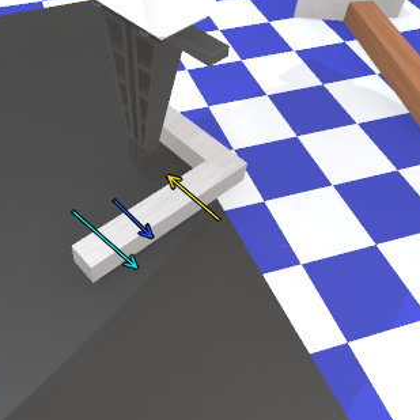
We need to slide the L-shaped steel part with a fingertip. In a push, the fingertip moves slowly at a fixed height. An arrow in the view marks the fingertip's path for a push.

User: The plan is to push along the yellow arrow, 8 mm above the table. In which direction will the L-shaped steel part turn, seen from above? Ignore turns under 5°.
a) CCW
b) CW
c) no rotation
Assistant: c
